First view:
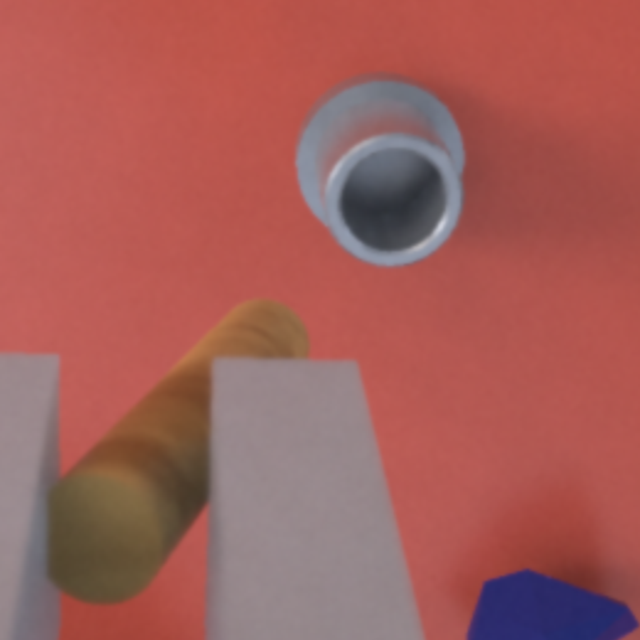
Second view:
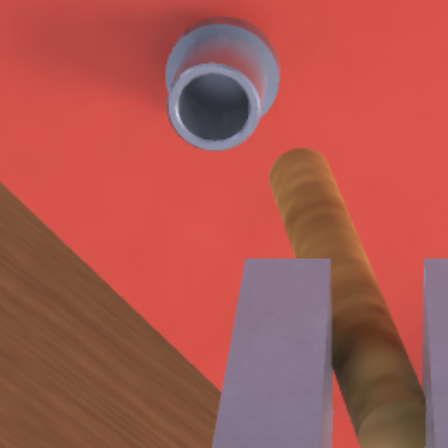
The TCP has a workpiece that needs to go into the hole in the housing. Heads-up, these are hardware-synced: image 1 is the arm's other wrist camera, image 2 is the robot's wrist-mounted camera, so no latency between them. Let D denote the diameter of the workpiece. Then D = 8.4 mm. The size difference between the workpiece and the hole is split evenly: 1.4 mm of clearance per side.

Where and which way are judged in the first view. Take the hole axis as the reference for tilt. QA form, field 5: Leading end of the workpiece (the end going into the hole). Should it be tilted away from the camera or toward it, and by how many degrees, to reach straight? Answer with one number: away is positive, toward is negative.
-12°
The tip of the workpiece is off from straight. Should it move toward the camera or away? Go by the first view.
toward
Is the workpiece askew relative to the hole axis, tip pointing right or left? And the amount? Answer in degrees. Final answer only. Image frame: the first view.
right, 11°
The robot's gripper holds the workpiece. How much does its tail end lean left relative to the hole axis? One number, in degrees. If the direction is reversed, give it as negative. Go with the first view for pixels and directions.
11
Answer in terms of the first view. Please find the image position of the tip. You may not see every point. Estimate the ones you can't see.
(263, 345)
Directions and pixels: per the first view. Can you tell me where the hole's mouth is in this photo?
(394, 202)
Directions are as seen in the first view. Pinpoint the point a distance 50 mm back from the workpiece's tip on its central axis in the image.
(108, 525)
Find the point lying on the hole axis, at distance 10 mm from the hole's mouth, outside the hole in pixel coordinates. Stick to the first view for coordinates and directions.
(404, 233)
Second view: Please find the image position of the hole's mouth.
(213, 108)
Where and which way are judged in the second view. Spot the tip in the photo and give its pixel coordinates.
(299, 174)
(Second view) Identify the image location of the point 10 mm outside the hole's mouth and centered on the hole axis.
(206, 132)
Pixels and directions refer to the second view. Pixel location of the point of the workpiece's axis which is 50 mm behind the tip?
(390, 414)
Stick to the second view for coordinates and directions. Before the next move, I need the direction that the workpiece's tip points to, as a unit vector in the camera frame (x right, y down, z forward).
[-0.24, -0.48, 0.84]
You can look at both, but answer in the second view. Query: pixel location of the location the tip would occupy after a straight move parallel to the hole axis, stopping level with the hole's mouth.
(309, 91)
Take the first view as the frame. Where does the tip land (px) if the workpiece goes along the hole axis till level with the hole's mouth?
(250, 225)
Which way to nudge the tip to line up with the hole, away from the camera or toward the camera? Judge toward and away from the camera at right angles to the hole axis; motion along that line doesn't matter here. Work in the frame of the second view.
away
